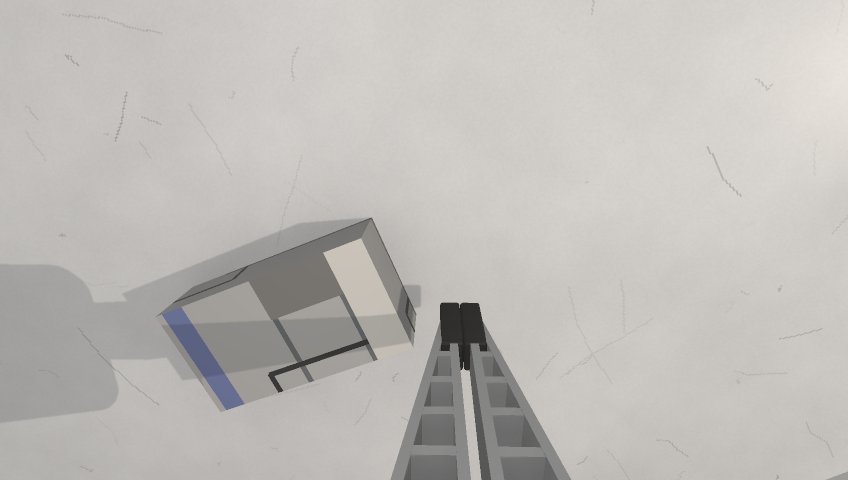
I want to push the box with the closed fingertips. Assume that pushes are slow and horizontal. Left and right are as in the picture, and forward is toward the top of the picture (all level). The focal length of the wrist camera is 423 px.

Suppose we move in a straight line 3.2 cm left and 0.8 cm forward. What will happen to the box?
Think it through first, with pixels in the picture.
The push goes from (459, 314) to (359, 291).
In the picture, it goes mostly left.
The center of mass is at (295, 315). Projected to the push's height, it's at (289, 324).
The push's line passes above the center of mass.
Pushing left, above the center of mass, turns it counterclockwise.
Answer: It slides, and turns counterclockwise by about 10° (seen from above).

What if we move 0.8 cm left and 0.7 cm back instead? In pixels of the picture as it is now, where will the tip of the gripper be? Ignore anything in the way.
(433, 331)

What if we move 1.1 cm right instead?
(493, 314)

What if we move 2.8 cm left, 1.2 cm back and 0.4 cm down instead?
(377, 338)

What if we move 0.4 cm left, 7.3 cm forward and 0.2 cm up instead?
(450, 72)

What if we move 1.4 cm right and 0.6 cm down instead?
(501, 306)
